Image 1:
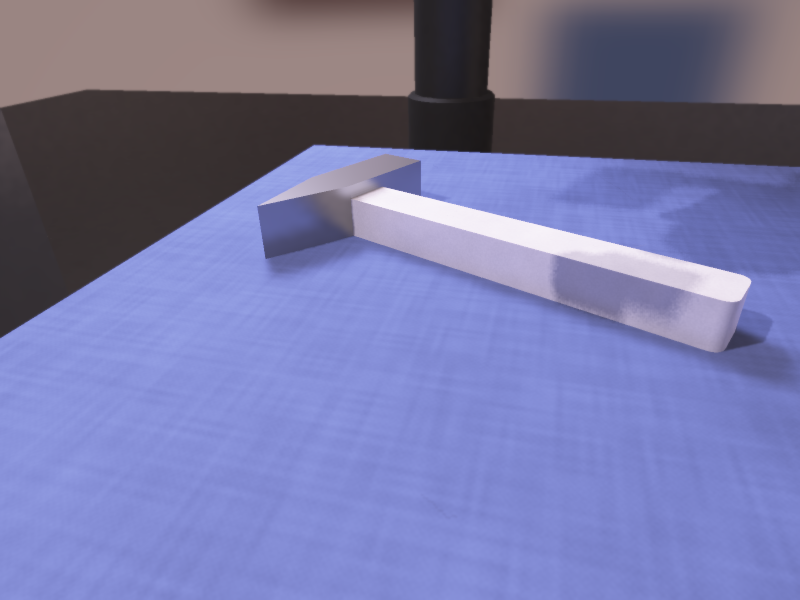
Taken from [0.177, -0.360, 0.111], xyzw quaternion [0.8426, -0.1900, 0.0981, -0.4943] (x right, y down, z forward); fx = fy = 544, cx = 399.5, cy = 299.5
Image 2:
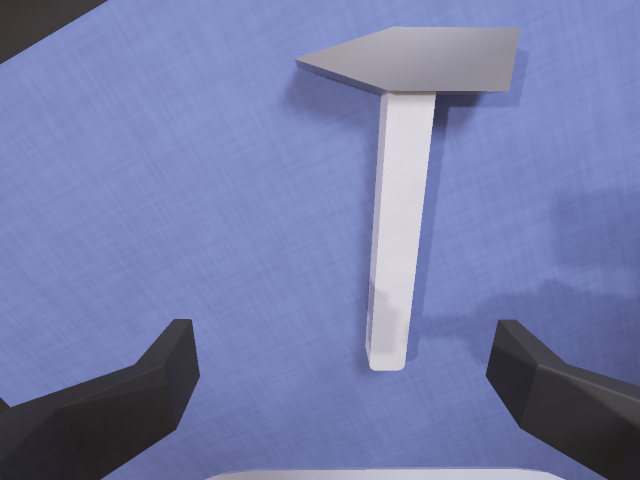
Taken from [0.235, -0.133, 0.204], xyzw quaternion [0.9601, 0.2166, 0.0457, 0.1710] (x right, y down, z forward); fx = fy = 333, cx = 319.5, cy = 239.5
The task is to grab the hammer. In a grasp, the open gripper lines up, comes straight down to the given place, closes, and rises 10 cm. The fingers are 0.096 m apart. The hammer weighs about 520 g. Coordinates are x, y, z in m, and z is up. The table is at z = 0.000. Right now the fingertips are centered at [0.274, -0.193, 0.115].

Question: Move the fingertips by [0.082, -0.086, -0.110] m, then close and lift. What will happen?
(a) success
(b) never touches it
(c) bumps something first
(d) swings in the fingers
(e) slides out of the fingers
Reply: b

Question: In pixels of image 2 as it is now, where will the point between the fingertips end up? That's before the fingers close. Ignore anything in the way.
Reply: [377, 376]
